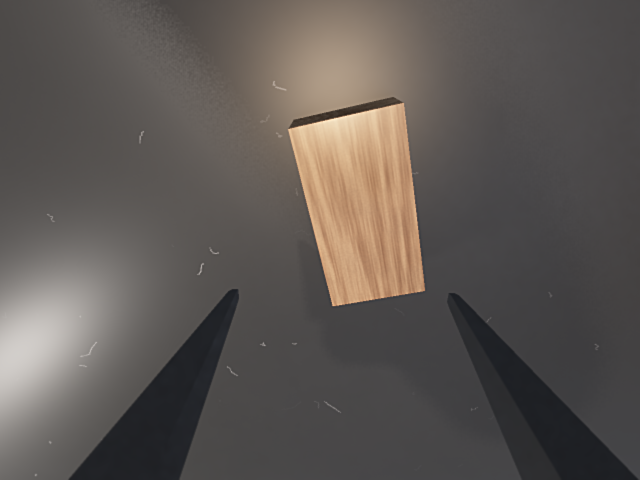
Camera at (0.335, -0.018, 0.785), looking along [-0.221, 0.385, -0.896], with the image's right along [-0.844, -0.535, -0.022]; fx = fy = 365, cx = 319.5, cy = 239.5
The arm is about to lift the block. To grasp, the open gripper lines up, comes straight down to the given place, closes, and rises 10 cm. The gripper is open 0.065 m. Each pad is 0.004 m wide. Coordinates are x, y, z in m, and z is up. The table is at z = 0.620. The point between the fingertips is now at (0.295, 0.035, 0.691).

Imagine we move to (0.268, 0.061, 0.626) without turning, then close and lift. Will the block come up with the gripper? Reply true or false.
false
